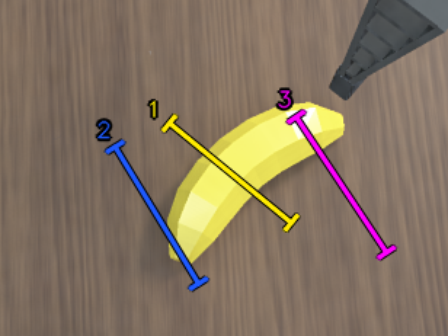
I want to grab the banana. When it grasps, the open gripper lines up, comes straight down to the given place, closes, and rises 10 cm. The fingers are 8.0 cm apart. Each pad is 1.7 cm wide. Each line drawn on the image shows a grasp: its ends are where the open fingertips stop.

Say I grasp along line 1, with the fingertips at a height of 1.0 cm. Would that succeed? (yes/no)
yes
